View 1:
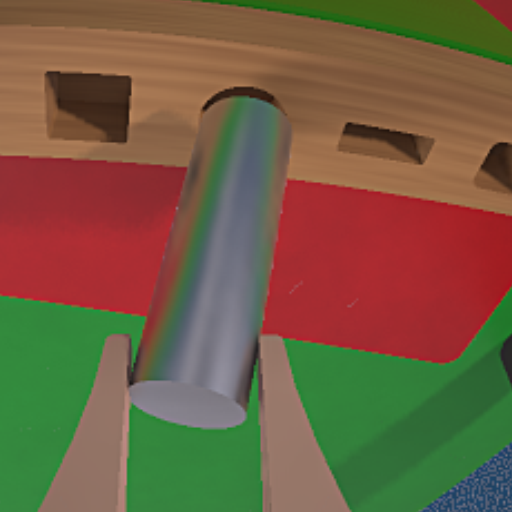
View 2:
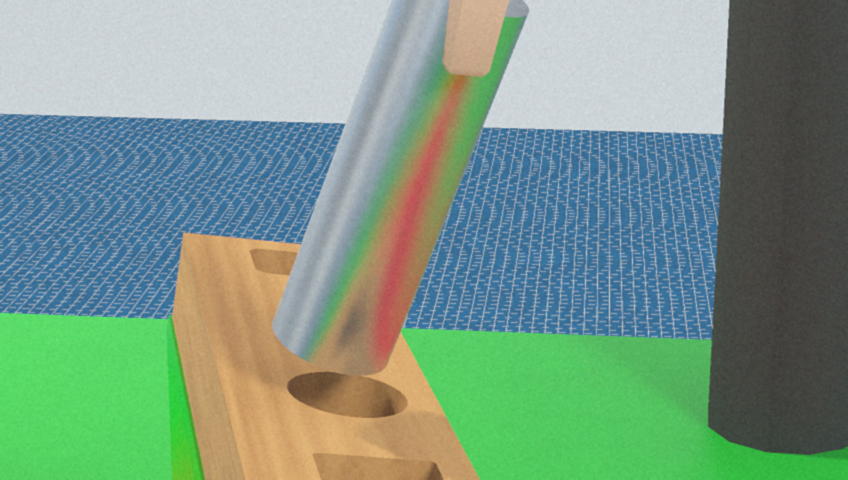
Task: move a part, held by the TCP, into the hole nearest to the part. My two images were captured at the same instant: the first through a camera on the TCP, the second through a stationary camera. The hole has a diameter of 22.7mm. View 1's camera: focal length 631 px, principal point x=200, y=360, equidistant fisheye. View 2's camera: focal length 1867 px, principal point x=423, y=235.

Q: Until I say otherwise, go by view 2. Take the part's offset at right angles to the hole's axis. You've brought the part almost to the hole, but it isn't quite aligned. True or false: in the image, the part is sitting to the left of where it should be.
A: True
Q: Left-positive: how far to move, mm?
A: -4.6 mm
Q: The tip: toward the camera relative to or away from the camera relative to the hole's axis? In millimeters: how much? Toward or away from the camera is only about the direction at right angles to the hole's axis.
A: Toward, 1.3 mm
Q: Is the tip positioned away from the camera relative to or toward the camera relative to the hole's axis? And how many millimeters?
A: Toward, 1.3 mm
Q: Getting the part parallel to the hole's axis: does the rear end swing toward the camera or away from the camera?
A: Away
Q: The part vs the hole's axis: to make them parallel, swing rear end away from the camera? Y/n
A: Yes
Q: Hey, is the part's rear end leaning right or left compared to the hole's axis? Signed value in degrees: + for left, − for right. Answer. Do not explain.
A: -11
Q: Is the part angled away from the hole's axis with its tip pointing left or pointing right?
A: Left
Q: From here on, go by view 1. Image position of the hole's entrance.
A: x=242, y=122
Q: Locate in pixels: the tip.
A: x=246, y=131
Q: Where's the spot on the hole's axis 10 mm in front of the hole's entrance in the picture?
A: x=244, y=146
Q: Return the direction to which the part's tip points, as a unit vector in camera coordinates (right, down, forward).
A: [0.19, -0.89, 0.41]
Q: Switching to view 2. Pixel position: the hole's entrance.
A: x=347, y=394
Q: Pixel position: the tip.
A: x=330, y=341
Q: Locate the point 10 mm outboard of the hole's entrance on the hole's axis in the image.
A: x=355, y=343
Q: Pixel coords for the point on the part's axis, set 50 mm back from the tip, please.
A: x=423, y=99
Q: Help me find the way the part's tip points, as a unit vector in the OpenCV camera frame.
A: [-0.34, 0.86, 0.38]
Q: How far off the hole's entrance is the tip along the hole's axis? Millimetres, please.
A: 10.2 mm
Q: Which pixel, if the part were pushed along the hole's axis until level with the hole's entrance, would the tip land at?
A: x=322, y=392
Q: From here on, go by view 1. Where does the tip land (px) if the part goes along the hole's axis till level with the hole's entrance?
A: x=244, y=107
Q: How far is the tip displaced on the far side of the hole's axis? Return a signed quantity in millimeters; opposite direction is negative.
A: -4.7
